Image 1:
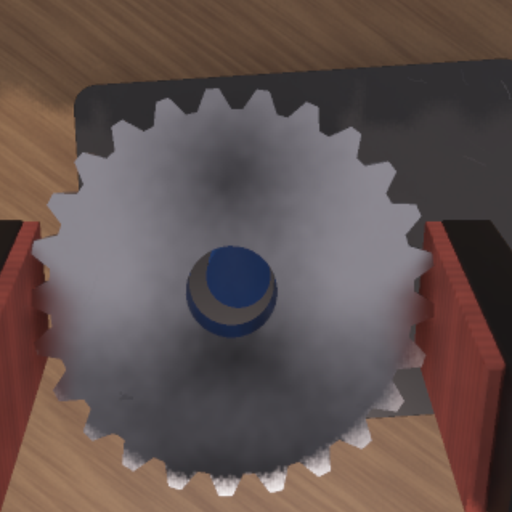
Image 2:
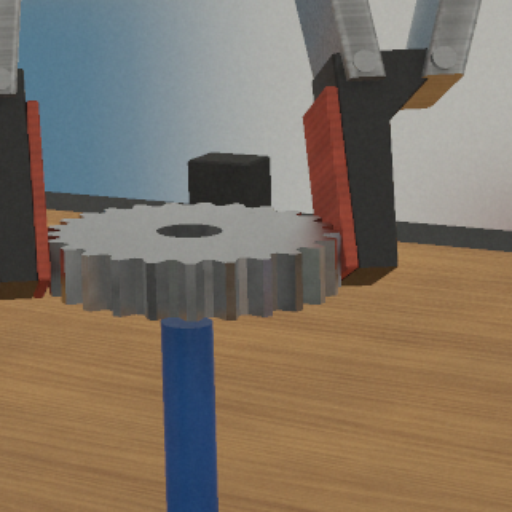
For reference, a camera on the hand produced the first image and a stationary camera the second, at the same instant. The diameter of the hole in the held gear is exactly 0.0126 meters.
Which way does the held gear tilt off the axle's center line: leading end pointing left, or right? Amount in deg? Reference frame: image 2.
0 deg

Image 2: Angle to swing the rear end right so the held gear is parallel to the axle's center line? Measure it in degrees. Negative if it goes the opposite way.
0
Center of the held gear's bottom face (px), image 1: [231, 282]
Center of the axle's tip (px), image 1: [238, 275]
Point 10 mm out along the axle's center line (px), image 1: [238, 283]
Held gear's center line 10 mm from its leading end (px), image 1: [231, 291]
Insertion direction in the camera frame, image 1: [0.00, 0.01, 1.00]
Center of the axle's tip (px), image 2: [186, 321]
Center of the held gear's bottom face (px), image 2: [190, 284]
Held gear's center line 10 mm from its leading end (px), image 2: [189, 234]
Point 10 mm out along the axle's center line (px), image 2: [185, 271]
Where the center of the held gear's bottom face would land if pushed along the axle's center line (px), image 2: [191, 321]
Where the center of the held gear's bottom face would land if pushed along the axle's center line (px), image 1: [231, 276]
